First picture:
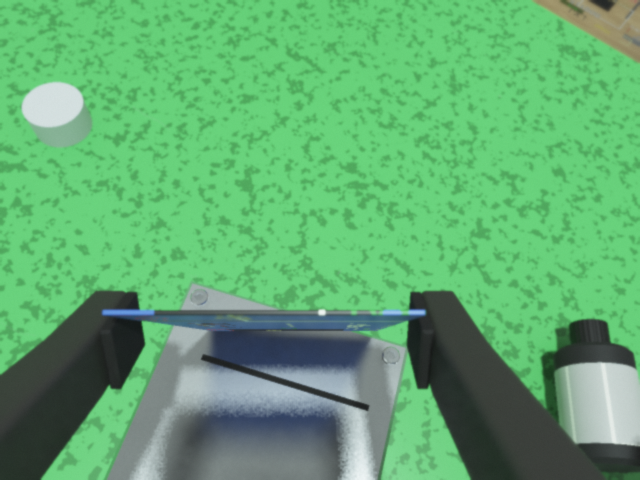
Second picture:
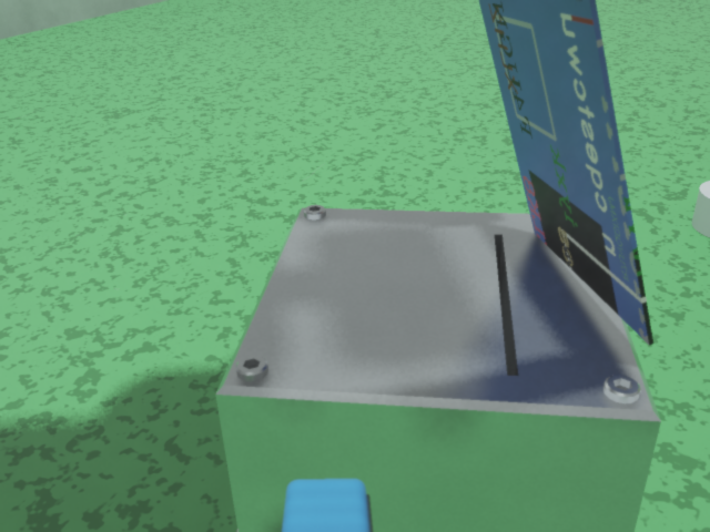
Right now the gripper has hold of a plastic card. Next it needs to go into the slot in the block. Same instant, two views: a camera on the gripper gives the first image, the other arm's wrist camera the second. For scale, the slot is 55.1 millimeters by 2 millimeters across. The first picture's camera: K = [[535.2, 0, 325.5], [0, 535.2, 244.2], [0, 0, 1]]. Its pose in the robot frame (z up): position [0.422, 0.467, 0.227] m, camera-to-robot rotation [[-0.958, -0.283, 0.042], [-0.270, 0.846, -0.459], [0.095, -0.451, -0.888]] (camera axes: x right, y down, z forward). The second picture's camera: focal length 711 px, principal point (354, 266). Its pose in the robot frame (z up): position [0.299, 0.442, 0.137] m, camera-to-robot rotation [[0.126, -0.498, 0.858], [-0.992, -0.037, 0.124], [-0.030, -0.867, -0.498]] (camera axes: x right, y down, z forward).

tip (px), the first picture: (294, 329)
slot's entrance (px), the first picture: (284, 382)
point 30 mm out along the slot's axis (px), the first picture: (287, 357)
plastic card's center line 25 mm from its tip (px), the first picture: (288, 326)
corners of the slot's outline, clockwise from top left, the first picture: (203, 354), (368, 404), (367, 411), (201, 360)
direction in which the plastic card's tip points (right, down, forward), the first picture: [0.00, 0.19, 0.98]
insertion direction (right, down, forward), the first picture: [-0.09, 0.45, 0.89]
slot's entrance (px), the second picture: (504, 293)
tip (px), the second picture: (584, 280)
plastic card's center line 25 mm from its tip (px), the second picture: (561, 173)
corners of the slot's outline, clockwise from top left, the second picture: (494, 234), (502, 235), (518, 374), (506, 374)
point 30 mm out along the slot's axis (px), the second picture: (516, 161)
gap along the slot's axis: 2.8 mm
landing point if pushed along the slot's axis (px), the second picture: (582, 291)
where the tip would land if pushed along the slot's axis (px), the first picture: (293, 332)

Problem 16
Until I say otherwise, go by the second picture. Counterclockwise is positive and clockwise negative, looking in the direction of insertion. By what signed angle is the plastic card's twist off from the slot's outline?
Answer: +17°

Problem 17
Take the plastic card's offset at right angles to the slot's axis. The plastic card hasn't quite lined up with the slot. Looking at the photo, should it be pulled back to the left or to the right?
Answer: It should be pulled back to the left.

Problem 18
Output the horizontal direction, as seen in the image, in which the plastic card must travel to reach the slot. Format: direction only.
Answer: left

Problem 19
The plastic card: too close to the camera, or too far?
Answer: Too far

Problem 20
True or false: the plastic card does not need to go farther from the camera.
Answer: True

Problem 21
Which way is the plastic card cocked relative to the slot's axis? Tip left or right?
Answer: right

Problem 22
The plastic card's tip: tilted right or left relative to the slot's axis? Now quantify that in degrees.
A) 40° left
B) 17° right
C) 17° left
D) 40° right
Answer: B

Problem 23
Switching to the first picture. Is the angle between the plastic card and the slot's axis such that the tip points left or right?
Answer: right

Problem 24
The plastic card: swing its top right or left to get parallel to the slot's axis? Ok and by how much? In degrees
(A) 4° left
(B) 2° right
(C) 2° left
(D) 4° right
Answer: D
